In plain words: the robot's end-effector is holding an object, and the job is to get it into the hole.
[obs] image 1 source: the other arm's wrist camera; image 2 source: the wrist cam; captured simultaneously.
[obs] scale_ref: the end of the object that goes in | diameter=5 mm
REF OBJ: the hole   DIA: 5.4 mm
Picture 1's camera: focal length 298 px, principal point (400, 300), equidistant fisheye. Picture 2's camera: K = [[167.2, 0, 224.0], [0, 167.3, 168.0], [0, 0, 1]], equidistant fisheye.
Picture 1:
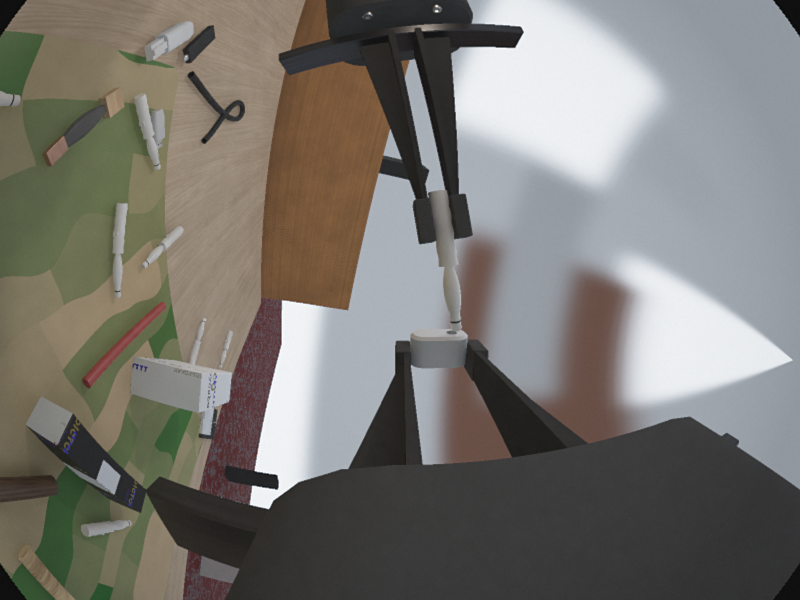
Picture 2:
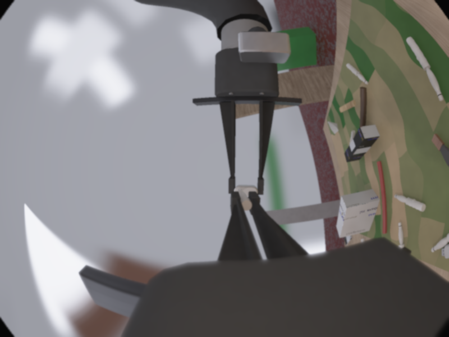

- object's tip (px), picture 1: (456, 330)
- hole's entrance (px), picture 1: (451, 332)
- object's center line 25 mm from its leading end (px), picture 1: (450, 279)
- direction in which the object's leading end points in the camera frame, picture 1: [0.16, 0.96, 0.22]
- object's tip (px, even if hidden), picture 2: (238, 190)
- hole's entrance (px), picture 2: (240, 191)
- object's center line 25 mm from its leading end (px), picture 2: (241, 194)
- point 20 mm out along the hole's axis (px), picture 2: (239, 194)
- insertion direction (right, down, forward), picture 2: [0.15, -0.01, 0.99]
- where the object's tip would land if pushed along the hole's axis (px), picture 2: (238, 190)
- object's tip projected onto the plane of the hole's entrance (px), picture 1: (456, 333)

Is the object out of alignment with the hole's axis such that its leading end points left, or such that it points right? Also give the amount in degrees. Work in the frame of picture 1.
10 degrees right

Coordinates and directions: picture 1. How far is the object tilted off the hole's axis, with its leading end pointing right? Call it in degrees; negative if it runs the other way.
10

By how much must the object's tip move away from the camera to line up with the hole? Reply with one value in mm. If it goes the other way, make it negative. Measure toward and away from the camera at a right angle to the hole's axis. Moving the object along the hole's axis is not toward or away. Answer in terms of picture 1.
1.2

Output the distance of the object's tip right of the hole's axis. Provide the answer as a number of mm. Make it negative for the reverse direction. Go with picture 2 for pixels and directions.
-2.0

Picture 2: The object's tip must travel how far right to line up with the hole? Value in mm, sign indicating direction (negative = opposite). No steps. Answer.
2.0
